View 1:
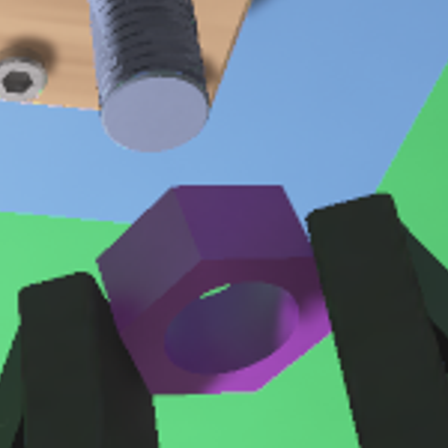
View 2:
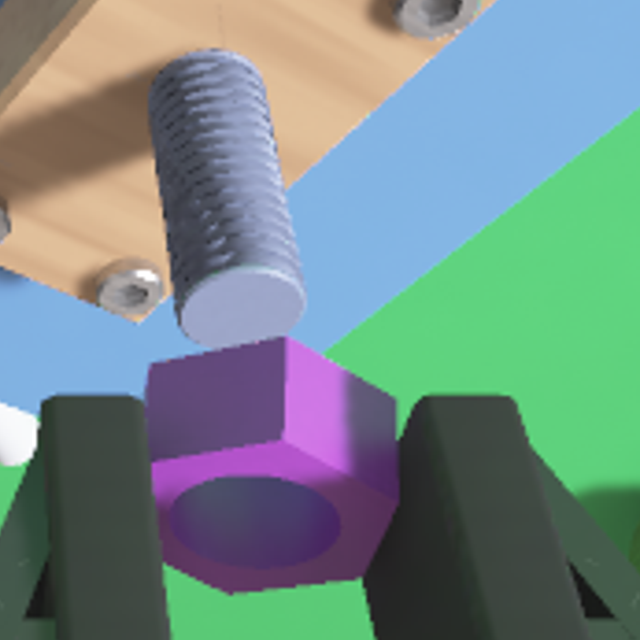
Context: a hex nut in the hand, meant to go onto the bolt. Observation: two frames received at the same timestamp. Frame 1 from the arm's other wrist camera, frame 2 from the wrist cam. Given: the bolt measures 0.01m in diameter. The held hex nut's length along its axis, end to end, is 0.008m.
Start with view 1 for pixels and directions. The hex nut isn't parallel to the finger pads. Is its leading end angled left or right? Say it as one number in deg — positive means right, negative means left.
-10
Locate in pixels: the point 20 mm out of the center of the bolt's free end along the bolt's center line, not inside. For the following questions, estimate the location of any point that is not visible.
(180, 290)
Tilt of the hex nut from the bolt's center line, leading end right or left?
left
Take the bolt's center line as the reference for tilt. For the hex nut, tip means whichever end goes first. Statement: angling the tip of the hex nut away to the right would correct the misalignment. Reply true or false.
true
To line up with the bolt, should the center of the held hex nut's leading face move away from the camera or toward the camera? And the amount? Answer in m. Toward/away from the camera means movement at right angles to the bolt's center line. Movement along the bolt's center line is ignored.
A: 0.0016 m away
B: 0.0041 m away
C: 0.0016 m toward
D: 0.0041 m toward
D
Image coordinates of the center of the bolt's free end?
(155, 115)
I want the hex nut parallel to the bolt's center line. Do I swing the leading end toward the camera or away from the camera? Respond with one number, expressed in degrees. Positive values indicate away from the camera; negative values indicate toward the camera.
-2
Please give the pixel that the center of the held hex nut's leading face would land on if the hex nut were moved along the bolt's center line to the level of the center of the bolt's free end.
(183, 144)
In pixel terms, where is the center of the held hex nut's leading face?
(200, 254)
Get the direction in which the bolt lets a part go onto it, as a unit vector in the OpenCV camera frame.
[0.02, -0.76, 0.65]
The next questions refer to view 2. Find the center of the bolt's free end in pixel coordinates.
(241, 313)
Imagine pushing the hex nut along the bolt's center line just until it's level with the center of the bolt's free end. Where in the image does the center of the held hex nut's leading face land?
(234, 273)
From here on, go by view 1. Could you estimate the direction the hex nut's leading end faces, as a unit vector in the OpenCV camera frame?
[-0.14, -0.71, 0.69]
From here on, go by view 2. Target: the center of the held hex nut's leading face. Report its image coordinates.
(258, 419)
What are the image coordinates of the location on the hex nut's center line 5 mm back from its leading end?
(255, 479)
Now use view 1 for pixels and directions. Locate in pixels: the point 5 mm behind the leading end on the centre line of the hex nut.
(218, 297)
